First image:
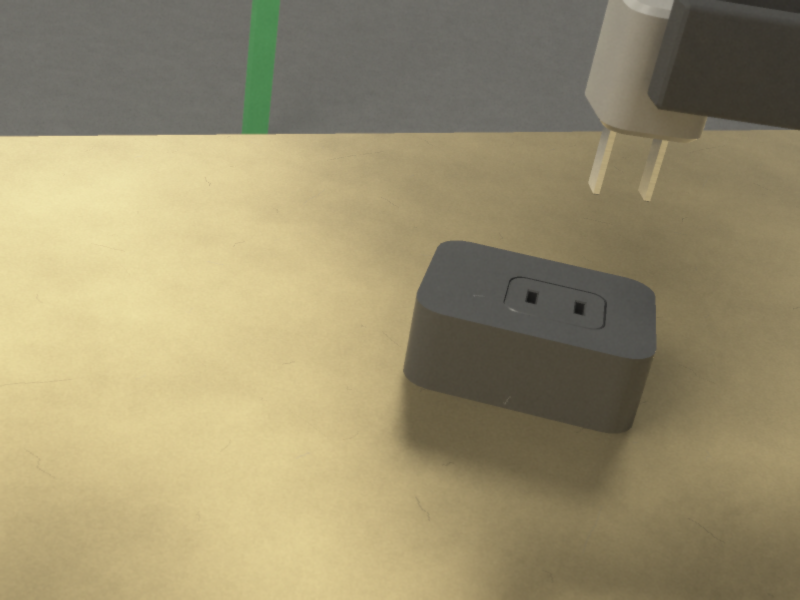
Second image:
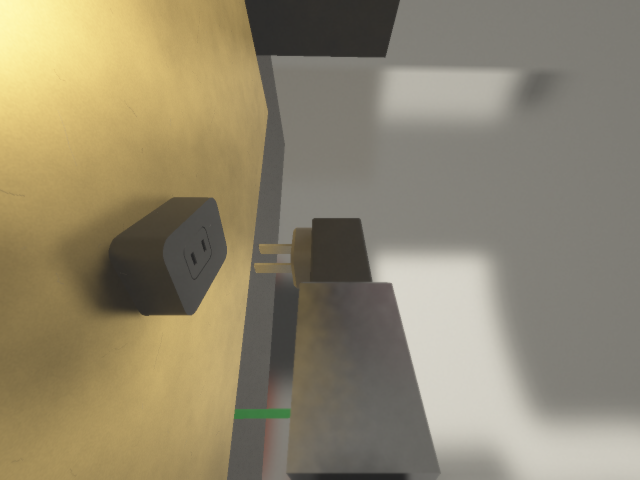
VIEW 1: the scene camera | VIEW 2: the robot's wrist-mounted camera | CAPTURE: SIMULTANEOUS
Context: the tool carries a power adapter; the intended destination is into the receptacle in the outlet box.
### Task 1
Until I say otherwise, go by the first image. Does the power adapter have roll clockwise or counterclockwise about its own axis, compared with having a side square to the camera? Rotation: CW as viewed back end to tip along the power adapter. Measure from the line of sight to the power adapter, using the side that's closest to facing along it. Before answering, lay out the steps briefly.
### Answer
Across its tip, its midline runs from x=590, y=189 to x=646, y=197
Square to the camera, that would run from x=589, y=186 to x=647, y=200
So it's rolled about 18° counterclockwise
So: Counterclockwise

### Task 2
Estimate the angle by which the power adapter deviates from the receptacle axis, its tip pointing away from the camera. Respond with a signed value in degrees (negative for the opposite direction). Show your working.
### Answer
Tip at x=618, y=193
20 mm back along its center line: x=640, y=115
If it were straight, that would be at x=639, y=115
The difference has a component of 0.3 px towards the camera
At about 1.18 px/mm, that's 0.3 / 1.18 = 0.3 mm
Its back end leans asin(0.3 / 20) = 1° that way, so its tip points away from the camera
So: 1

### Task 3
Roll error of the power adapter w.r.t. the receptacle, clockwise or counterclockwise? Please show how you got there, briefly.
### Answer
Across its tip, its midline runs from x=590, y=189 to x=646, y=197
Matched to the receptacle, that would run from x=589, y=186 to x=647, y=200
So it's rolled about 14° counterclockwise
So: Counterclockwise

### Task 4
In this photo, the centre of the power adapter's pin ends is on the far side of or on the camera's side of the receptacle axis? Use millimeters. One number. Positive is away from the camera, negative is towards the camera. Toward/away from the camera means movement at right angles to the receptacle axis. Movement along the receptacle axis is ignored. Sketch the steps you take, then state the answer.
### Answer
The first image: tip at x=618, y=193, receptacle at x=556, y=302
The second image: tip at x=257, y=258, receptacle at x=199, y=252
Let g be the gap along the axis, d the offset away from the first image's camera, and s the offset to the right in the first image
s ≈ 8.2 mm
In the first image it looks 29.3 mm out along the axis: 0.9 g + 0.44 d - 0.01 s = 29.3
In the second image it looks 2.9 mm across the axis (down is positive): 0.85 d + 0.52 s = 2.9
Solving: g = 33.4 mm, d = -1.6 mm
So: -1.6

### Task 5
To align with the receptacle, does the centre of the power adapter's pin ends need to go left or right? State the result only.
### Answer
Left

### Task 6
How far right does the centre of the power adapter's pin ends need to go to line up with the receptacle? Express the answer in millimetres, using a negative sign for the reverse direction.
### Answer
-8.2
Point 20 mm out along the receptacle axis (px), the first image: x=573, y=233
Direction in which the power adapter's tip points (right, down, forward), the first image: [-0.16, 0.86, 0.48]
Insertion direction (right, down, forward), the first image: [-0.15, 0.87, 0.47]
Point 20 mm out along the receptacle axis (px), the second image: x=236, y=252
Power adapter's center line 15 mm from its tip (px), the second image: x=286, y=258
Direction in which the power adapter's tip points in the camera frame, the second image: [-1.00, 0.00, 0.00]
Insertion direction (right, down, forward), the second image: [-1.00, 0.00, -0.02]
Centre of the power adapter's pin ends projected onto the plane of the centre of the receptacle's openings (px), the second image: x=191, y=258
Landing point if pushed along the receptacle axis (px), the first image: x=586, y=312

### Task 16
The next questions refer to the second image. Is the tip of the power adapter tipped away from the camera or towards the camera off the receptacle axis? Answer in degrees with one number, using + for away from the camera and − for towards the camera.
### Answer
1

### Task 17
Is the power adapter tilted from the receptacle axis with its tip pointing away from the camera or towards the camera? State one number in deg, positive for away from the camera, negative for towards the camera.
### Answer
1
